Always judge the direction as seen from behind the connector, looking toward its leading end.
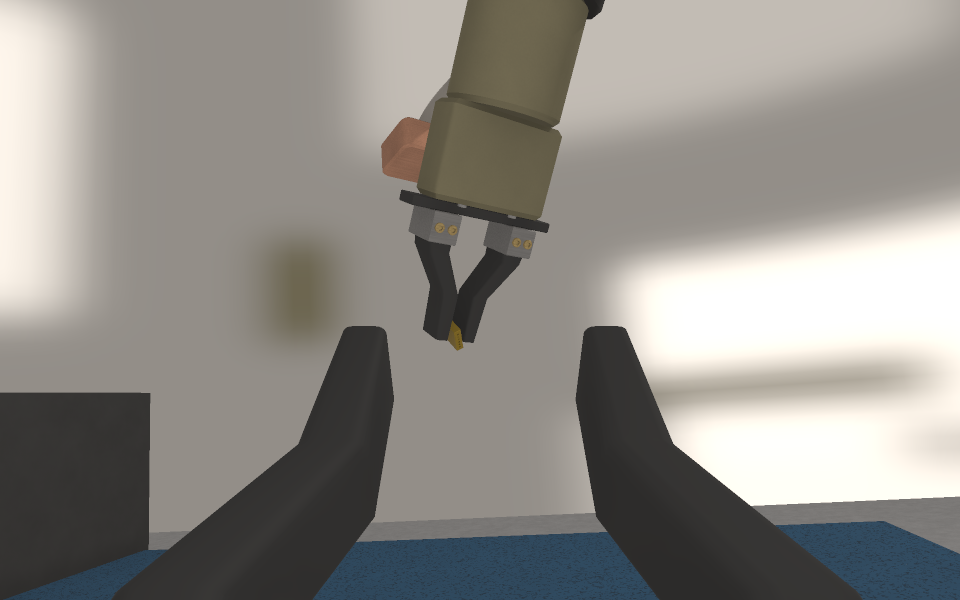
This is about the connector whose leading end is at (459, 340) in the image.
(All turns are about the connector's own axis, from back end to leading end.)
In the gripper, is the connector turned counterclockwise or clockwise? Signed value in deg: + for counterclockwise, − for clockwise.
-31
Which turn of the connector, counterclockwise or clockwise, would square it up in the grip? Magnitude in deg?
Counterclockwise, 31°
